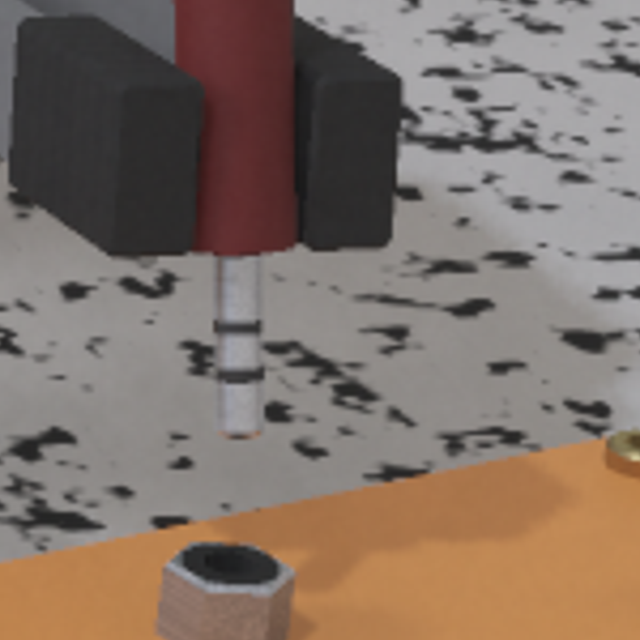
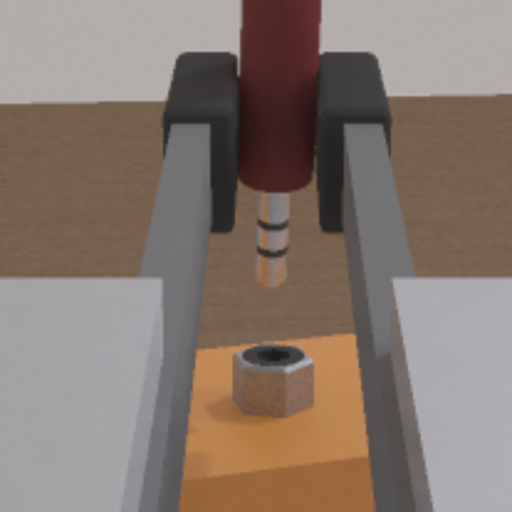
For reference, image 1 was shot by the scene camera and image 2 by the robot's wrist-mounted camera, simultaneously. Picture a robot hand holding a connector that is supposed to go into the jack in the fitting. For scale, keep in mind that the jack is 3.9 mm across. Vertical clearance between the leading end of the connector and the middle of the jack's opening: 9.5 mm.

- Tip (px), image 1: (240, 436)
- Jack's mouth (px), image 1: (230, 564)
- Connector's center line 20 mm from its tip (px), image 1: (235, 165)
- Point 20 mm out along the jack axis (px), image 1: (261, 313)
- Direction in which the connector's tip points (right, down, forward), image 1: [0.03, 0.99, 0.14]
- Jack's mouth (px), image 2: (273, 355)
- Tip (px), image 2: (270, 281)
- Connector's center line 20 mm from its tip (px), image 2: (276, 126)
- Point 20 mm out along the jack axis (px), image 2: (273, 190)
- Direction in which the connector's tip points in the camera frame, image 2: [-0.03, 0.91, 0.41]
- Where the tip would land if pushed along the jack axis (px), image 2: (270, 360)
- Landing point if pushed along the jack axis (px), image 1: (225, 554)

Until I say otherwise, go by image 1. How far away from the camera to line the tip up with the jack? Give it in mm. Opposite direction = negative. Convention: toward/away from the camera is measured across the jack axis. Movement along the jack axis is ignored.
-1.6

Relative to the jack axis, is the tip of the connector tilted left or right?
Right

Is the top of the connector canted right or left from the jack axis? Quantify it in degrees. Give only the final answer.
8 degrees left

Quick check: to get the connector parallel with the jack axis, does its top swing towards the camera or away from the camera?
Towards
